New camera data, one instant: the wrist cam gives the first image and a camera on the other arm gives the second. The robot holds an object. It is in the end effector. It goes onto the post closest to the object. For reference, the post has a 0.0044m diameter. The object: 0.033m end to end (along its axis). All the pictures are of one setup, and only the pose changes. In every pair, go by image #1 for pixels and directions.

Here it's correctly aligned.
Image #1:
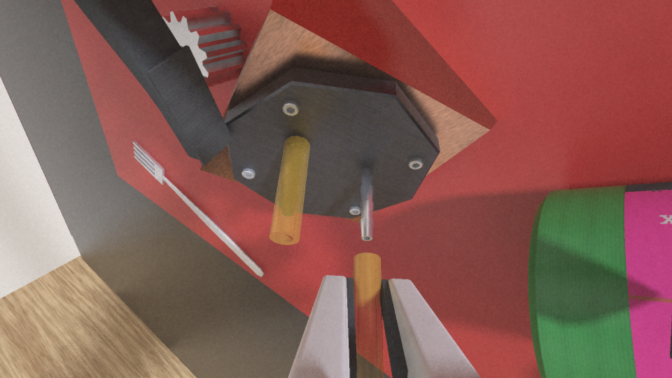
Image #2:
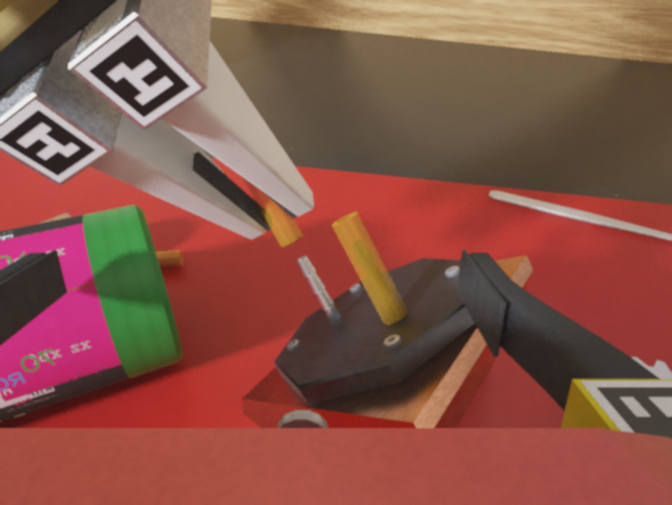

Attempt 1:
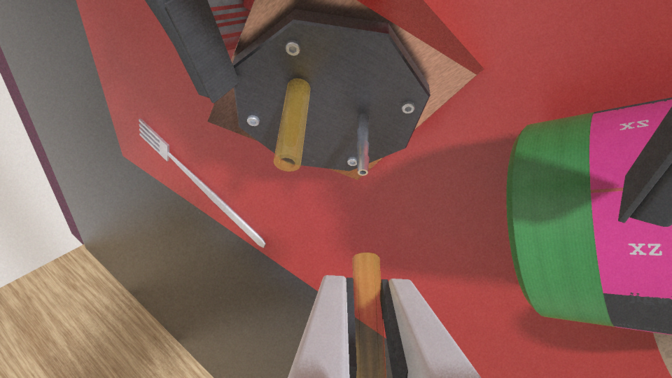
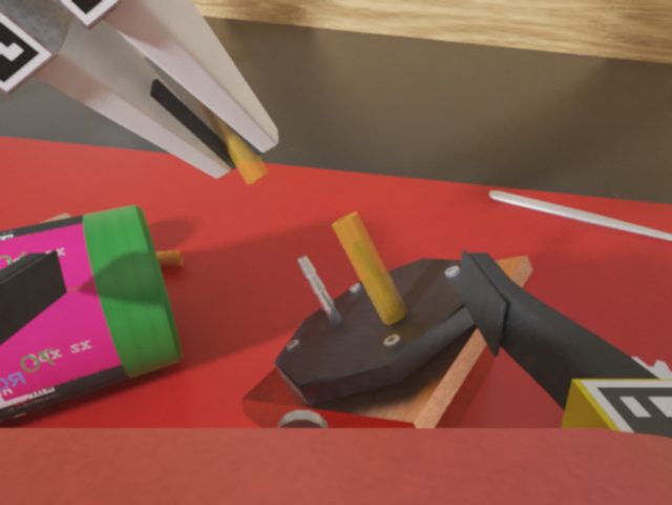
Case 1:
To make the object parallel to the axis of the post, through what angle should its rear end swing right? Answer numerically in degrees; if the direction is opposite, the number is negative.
-2

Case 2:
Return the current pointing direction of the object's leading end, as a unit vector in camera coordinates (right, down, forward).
[0.02, -0.82, 0.58]
